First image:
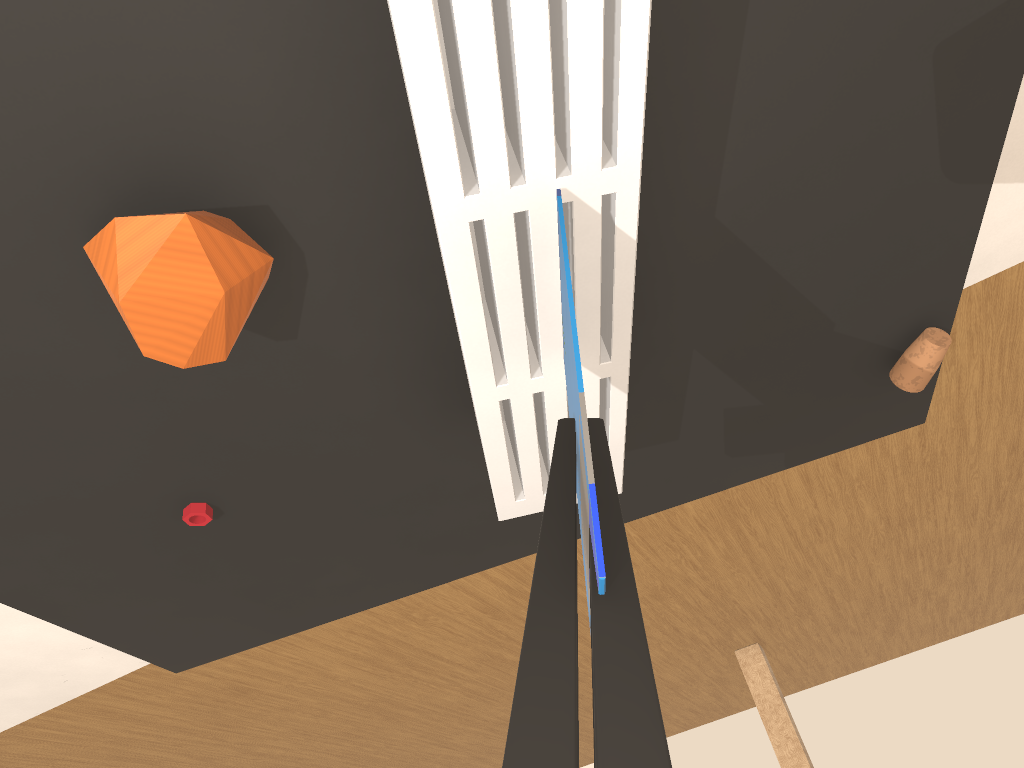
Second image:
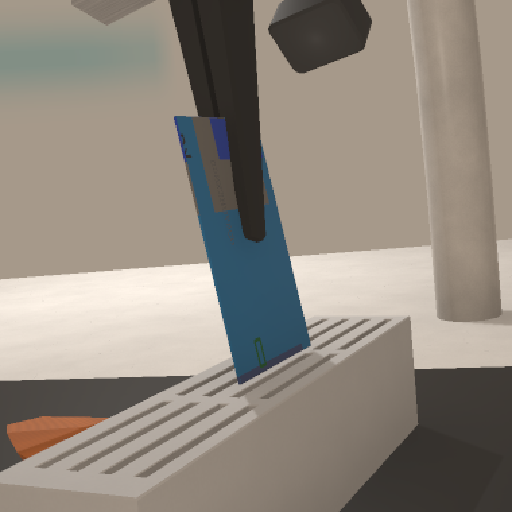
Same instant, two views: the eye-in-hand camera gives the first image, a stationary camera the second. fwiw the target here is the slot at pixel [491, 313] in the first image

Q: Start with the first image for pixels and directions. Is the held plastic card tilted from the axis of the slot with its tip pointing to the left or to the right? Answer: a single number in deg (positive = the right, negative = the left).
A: 10
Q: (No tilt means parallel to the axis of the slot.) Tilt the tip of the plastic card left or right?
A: Left
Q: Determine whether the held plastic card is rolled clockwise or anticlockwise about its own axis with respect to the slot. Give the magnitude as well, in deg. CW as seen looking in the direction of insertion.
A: 0°
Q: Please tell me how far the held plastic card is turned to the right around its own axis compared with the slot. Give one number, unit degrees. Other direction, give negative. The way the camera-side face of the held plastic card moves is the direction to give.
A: 0
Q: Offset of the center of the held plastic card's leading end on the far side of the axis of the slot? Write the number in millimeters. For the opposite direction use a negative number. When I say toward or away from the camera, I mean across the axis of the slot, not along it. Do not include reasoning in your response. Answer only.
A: -4
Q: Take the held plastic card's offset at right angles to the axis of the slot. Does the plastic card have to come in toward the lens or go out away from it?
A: out
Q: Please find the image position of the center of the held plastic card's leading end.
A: x=562, y=283
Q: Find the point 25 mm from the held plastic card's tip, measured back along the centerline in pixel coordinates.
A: x=570, y=363
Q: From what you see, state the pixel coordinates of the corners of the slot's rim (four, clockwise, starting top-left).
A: x=470, y=222, x=484, y=220, x=508, y=384, x=497, y=386
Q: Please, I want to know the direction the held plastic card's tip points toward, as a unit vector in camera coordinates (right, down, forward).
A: [-0.03, -0.77, 0.63]
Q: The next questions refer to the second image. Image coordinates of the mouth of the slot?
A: x=224, y=371
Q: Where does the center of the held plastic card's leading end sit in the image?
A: x=278, y=363
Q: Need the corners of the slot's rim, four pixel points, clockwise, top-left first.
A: x=175, y=394, x=257, y=352, x=264, y=352, x=183, y=395
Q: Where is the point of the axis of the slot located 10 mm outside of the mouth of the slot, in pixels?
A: x=221, y=343
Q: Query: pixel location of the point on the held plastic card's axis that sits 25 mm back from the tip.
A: x=260, y=292
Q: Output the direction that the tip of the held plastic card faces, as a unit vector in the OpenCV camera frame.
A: [0.24, 0.97, 0.00]
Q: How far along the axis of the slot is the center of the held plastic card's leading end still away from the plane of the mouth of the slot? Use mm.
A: 2 mm
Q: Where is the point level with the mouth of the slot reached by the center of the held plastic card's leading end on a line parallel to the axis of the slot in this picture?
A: x=278, y=368
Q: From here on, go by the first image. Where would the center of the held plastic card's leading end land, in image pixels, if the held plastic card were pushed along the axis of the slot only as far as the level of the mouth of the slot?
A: x=560, y=279
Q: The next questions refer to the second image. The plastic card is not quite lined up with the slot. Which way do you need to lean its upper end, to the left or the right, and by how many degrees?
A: To the right, 9°
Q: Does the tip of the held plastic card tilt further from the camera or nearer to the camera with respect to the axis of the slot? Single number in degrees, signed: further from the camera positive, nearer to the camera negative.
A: -5
